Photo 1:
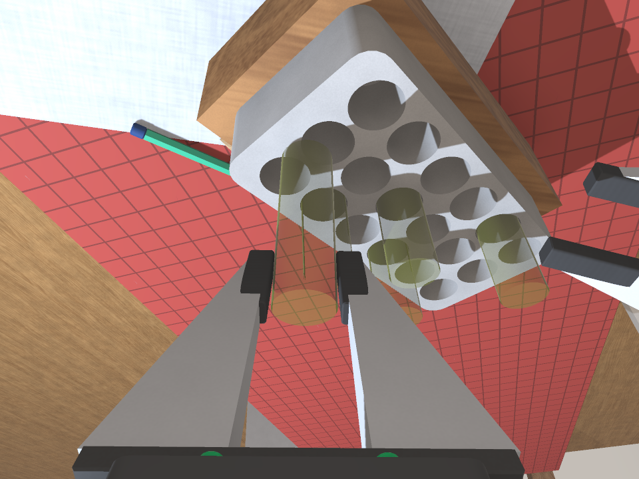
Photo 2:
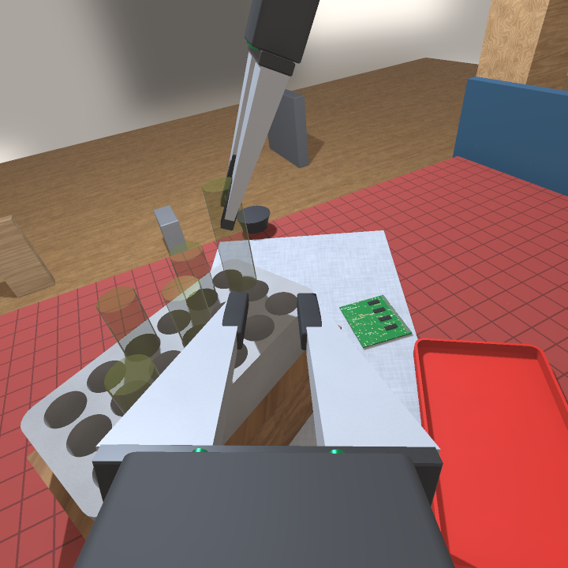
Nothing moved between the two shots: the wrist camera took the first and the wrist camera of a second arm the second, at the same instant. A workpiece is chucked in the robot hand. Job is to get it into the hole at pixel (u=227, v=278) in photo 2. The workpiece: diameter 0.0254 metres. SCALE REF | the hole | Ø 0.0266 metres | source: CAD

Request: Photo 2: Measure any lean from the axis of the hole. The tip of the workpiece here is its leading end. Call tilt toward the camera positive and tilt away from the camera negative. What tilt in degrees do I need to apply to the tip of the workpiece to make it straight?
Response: -2°

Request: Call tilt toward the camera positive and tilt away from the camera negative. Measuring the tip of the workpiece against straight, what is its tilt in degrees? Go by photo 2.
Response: +2°

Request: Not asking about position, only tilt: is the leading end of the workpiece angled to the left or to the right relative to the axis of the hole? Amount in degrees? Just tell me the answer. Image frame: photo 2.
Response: 1° left

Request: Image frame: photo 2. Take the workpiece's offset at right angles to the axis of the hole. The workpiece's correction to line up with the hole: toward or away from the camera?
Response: Away

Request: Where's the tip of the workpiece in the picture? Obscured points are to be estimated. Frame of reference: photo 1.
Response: [307, 159]

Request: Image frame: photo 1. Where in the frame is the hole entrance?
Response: [285, 176]

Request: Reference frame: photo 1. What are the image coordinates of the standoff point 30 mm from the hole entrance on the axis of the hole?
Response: [285, 218]

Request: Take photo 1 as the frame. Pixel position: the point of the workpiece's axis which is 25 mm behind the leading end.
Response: [306, 193]

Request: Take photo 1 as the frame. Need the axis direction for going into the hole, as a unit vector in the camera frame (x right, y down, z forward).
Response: [-0.04, -0.76, 0.65]

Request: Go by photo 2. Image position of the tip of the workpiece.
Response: [242, 282]

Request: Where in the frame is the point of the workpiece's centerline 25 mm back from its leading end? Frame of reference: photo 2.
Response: [236, 258]

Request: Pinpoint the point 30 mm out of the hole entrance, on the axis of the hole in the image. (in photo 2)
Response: [219, 250]

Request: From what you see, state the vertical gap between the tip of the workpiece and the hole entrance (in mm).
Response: 1.7

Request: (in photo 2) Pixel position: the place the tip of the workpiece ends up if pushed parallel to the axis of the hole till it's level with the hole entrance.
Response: [242, 284]

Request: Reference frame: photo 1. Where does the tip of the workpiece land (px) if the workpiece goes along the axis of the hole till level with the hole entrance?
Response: [306, 156]
